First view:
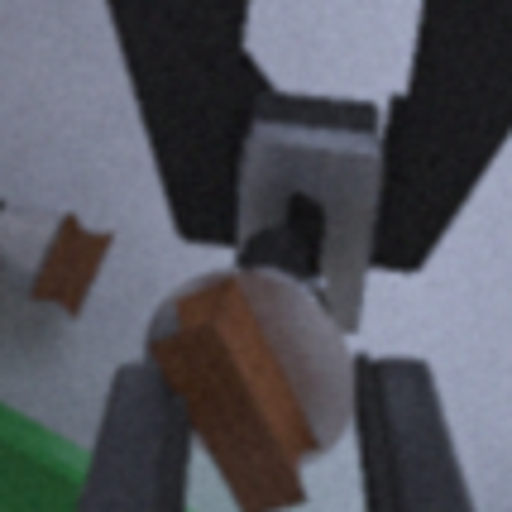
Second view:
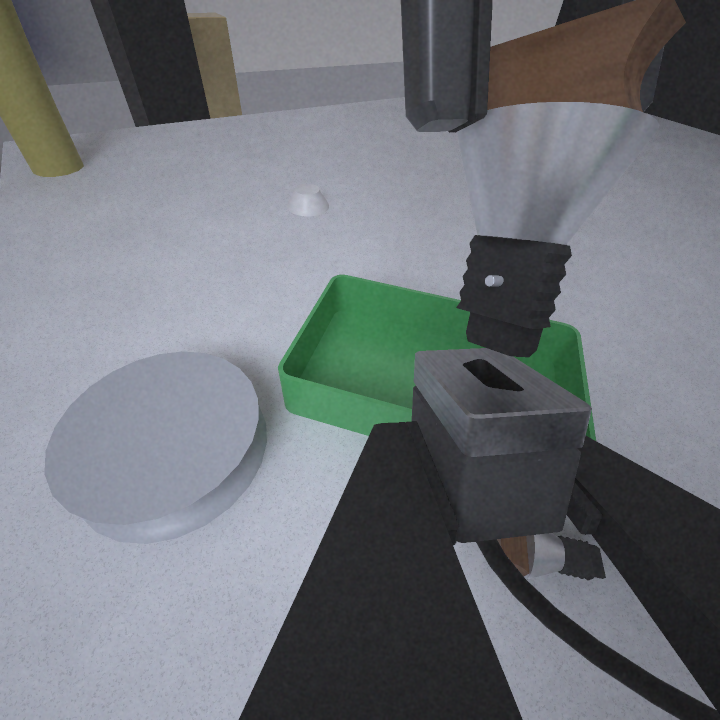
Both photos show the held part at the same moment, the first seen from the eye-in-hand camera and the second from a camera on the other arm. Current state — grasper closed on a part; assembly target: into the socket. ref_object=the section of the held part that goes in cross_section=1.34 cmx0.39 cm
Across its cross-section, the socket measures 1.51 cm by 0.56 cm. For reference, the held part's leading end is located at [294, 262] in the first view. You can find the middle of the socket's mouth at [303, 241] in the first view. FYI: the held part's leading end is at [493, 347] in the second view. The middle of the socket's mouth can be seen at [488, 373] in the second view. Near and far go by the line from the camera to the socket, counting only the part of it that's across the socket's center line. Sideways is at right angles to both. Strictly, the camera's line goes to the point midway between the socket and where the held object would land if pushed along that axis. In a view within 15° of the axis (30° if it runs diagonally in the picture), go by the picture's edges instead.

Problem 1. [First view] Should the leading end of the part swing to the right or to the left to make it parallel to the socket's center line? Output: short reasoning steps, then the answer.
Leading end at [294, 262]
30 mm back along its center line: [254, 363]
If it were straight, that would be at [284, 368]
The difference has a component of 30.3 px to the left
At about 8.56 px/mm, that's 30.3 / 8.56 = 3.5 mm
Its rear end leans asin(3.5 / 30) = 7° that way, so its leading end points to the right
Final answer: Left
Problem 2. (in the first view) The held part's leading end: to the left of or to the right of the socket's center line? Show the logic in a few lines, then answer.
Leading end at [294, 262], socket at [303, 241]
Gap along the axis ≈ 4.4 mm
Pushed straight in, it lands at [295, 249]
Its miss has a component of 7.3 px to the left
Scale that way ≈ 7.09 px/mm
Offset = 7.3 / 7.09 = 1.0 mm
Final answer: Left
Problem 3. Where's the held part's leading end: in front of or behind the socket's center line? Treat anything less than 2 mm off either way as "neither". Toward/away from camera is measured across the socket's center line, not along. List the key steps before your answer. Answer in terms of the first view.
The first view: leading end at [294, 262], socket at [303, 241]
The second view: leading end at [493, 347], socket at [488, 373]
Let g be the gap along the axis, d the offset away from the first view's camera, and s the offset to the right in the first view
s ≈ -1.0 mm
In the first view it looks 2.9 mm out along the axis: 0.4 g + 0.92 d + 0.01 s = 2.9
In the second view it looks 4.7 mm out along the axis: 0.93 g + 0.31 d - 0.18 s = 4.7
Solving: g = 4.5 mm, d = 1.2 mm
Final answer: neither
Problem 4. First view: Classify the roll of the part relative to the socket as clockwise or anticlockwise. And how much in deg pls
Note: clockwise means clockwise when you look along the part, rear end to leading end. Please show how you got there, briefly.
Across its leading end, its midline runs from [283, 266] to [305, 258]
Matched to the socket, that would run from [282, 260] to [306, 264]
So it's rolled about 31° anticlockwise
Final answer: Anticlockwise, 31 degrees
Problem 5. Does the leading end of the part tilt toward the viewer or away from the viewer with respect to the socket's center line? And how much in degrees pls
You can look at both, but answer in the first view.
0 degrees
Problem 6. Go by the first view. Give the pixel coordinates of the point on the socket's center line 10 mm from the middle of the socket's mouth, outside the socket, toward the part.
[301, 271]
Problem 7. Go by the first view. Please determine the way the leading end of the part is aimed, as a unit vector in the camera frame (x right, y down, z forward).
[0.16, -0.48, 0.86]
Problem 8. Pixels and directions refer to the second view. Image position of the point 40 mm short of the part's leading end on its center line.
[560, 75]
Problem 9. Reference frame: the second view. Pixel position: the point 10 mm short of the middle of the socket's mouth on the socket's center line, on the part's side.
[495, 318]
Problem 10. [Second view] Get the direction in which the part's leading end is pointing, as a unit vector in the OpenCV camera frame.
[-0.12, 0.94, 0.33]
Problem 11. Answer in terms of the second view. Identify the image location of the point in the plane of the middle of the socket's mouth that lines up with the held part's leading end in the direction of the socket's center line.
[490, 370]
